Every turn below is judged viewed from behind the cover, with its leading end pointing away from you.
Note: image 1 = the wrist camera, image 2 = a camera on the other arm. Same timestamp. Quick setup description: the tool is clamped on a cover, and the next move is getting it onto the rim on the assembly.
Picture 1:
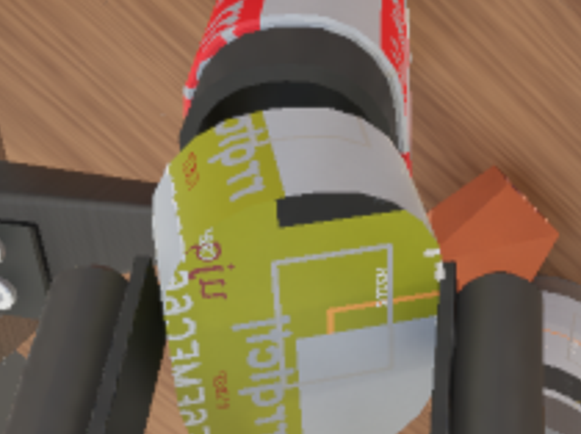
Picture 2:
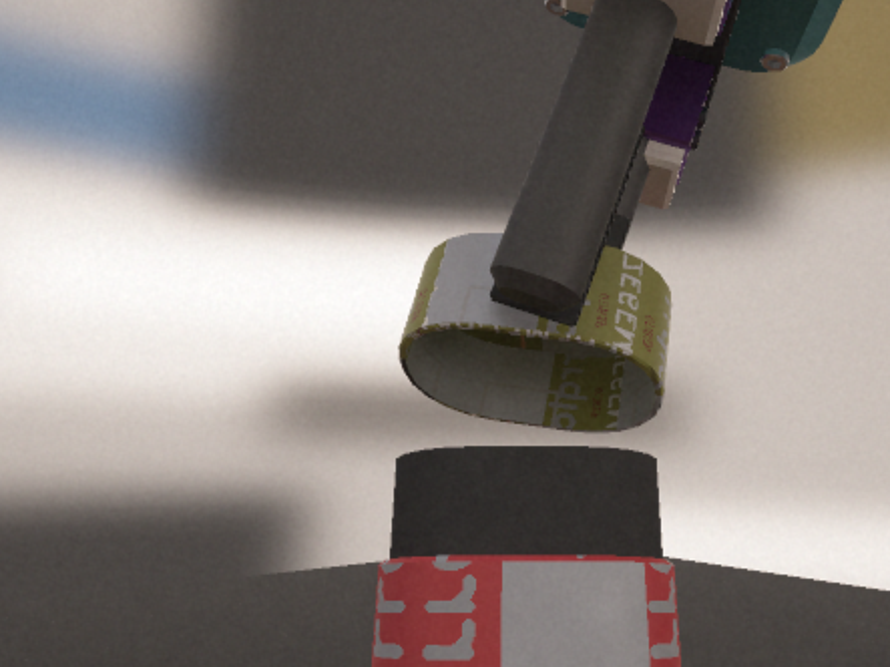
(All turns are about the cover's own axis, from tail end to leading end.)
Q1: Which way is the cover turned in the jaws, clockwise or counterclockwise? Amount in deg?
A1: clockwise, 2 degrees
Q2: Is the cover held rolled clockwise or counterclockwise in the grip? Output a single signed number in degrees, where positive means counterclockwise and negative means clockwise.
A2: -2
